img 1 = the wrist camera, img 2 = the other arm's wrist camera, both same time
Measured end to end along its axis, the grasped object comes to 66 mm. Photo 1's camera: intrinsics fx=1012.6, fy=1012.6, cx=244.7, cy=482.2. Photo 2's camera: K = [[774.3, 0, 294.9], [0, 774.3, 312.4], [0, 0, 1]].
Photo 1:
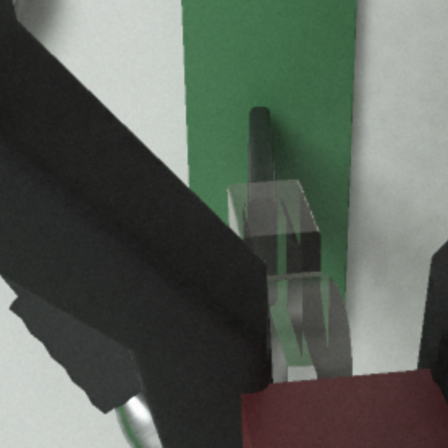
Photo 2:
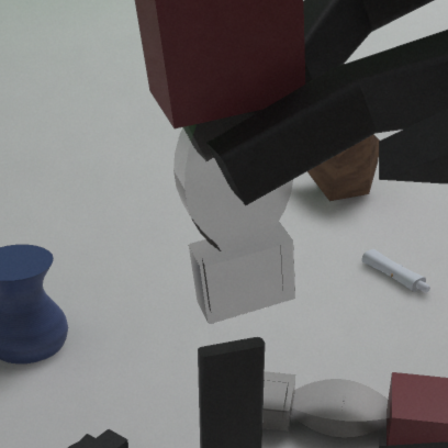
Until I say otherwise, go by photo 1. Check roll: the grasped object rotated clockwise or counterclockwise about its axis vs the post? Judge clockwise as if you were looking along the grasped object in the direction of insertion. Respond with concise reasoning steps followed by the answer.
Across its leading end, its midline runs from x=231, y=261 to x=299, y=255
Matched to the post, that would run from x=231, y=260 to x=299, y=256
So it's rolled about 2° counterclockwise
Final answer: Counterclockwise
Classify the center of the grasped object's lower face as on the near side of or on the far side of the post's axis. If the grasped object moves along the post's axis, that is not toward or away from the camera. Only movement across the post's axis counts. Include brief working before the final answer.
Photo 1: leading end at x=265, y=258, post at x=262, y=254
Photo 2: leading end at x=246, y=300, post at x=231, y=346
Let g be the gap along the axis, d the offset away from photo 1's camera, and s the offset to the right in photo 1
s ≈ 0.4 mm
In photo 1 it looks 0.5 mm out along the axis: 0.3 g + 0.95 d = 0.5
In photo 2 it looks 9.7 mm out along the axis: 0.81 g - 0.19 d - 0.55 s = 9.7
Solving: g = 11.5 mm, d = -3.1 mm
Final answer: Near side
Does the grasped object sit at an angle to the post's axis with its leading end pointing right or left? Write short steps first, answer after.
Leading end at x=265, y=258
30 mm back along its center line: x=304, y=392
If it were straight, that would be at x=268, y=357
The difference has a component of 35.0 px right
At about 10.46 px/mm, that's 35.0 / 10.46 = 3.3 mm
Its tail end leans asin(3.3 / 30) = 6° that way, so its leading end points left
Final answer: Left
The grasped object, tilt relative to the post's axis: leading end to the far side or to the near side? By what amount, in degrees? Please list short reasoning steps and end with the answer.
If it were straight, the grasped object would be seen about 18° from end-on
It's seen about 26° from end-on
Its tail end leans 26 - 18 = 8° to the far side, so its leading end points to the near side
Final answer: Near side, 8°
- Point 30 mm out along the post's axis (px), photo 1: x=264, y=342
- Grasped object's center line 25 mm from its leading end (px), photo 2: x=236, y=199
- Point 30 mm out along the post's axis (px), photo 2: x=231, y=220
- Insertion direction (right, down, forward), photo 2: [-0.05, 0.84, 0.54]
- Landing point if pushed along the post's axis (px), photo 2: x=245, y=344
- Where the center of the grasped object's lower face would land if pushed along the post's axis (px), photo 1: x=264, y=231
